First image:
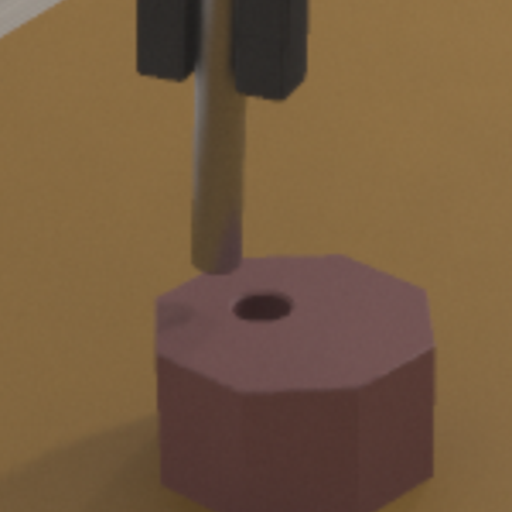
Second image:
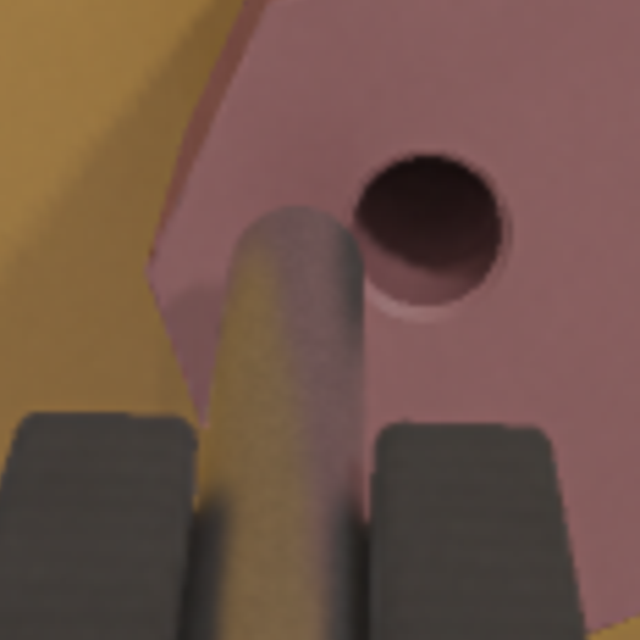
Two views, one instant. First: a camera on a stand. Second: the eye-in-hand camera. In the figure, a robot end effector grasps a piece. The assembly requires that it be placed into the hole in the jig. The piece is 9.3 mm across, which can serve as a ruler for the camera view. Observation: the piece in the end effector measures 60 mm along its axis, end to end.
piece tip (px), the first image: (215, 265)
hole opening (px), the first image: (261, 305)
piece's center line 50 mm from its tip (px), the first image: (223, 1)
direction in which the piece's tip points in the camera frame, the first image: [-0.05, 0.84, 0.55]
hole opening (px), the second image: (426, 235)
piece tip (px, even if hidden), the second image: (295, 271)
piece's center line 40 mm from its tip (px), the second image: (278, 560)
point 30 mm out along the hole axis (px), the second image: (422, 448)
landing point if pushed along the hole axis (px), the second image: (301, 231)
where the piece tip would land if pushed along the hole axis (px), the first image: (217, 297)
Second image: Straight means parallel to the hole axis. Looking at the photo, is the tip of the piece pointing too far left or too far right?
It's pointing too far left.
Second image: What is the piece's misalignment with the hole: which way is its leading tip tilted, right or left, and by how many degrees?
Left, 2 degrees
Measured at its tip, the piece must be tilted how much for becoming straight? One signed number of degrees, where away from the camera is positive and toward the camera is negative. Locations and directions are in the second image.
-3°
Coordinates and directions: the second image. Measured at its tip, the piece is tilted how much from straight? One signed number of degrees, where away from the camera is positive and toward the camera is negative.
+3°
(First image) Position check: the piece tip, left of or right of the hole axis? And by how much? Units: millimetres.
left, 8.2 mm
